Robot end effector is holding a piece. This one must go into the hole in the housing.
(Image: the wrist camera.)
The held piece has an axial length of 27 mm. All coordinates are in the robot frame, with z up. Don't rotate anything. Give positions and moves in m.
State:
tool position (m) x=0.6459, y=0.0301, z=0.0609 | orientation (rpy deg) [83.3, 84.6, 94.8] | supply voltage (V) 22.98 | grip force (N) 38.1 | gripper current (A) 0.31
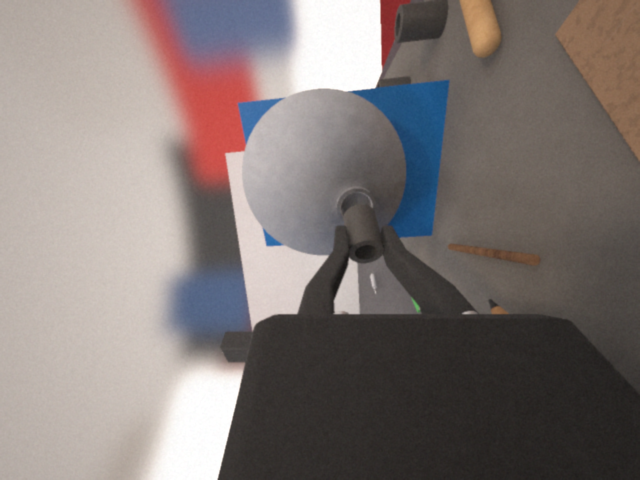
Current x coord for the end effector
0.6459 m
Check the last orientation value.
[83.3, 84.6, 94.8]
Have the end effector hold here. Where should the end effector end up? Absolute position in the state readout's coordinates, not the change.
x=0.6459, y=0.0301, z=0.0609
